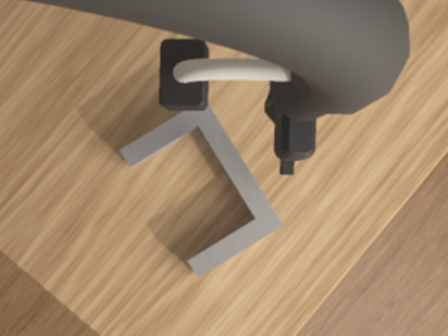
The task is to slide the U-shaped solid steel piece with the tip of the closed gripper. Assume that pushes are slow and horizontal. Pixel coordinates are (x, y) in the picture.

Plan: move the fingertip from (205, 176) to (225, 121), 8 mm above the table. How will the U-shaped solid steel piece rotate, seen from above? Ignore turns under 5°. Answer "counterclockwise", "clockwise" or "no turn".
clockwise
